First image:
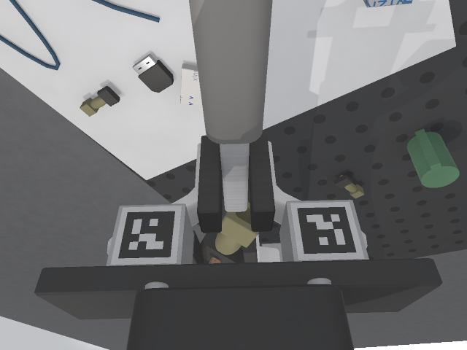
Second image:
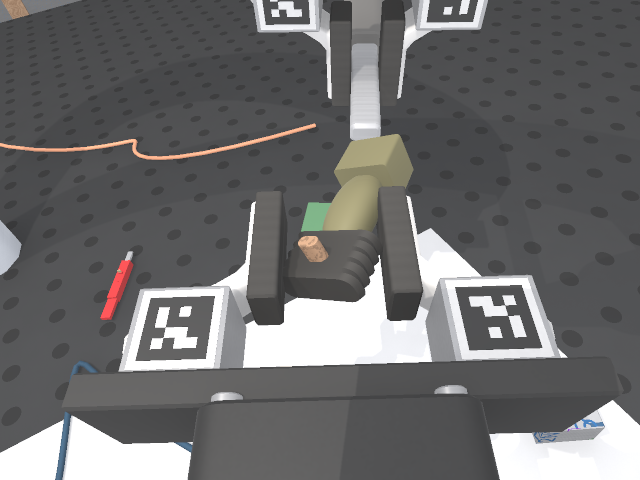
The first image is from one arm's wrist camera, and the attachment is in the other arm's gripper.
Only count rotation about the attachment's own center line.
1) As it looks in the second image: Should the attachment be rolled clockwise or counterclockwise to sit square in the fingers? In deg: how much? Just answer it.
clockwise, 25°
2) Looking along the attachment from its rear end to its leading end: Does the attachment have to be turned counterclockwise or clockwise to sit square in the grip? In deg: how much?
clockwise, 25°
